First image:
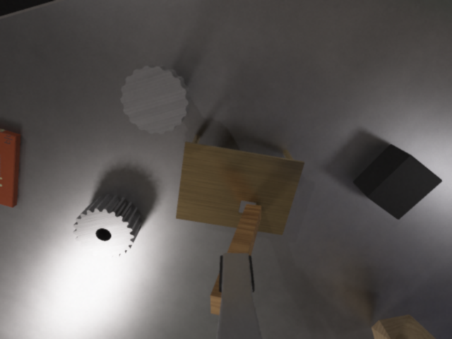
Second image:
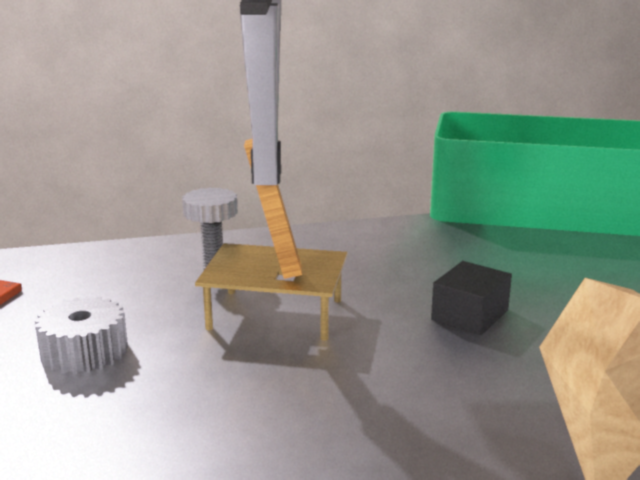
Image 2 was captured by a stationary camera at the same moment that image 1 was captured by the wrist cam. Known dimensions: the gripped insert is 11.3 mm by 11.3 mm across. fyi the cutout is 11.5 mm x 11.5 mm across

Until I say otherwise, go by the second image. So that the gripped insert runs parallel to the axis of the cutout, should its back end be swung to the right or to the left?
Right

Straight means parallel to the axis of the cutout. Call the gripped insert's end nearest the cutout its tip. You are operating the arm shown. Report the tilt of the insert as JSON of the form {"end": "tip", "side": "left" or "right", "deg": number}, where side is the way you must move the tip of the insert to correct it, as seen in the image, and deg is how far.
{"end": "tip", "side": "left", "deg": 14.3}

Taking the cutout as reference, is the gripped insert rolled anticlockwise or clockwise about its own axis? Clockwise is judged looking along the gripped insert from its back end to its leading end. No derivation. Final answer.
Anticlockwise

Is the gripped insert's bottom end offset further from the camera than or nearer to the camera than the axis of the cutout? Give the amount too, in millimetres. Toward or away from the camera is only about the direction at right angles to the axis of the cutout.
1.1 mm nearer
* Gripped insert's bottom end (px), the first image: (253, 211)
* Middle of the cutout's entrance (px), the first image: (247, 208)
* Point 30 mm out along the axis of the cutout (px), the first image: (250, 232)
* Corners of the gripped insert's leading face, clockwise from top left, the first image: (246, 203), (261, 205), (260, 218), (246, 216)
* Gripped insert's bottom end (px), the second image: (293, 273)
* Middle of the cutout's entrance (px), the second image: (285, 275)
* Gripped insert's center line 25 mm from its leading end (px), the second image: (282, 236)
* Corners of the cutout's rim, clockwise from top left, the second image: (278, 271), (296, 272), (293, 280), (274, 279)
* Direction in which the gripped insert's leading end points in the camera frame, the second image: [0.25, 0.90, 0.37]
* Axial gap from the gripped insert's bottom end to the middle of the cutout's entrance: 2.5 mm
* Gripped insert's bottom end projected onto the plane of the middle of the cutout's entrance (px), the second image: (293, 276)
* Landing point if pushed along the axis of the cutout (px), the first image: (253, 209)
